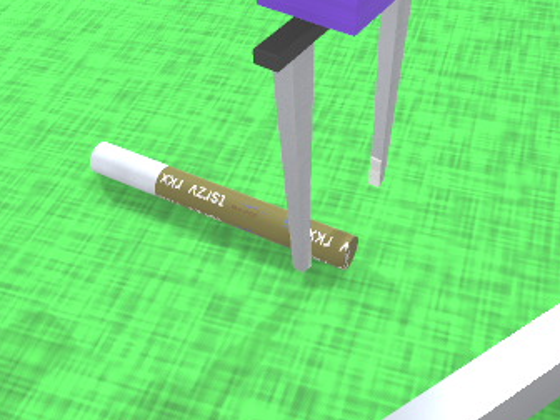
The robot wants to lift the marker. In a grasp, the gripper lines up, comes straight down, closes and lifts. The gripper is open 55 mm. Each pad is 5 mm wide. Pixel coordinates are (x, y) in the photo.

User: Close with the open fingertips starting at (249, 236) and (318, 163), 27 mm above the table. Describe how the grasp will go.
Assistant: The fingers miss it, and close on air.
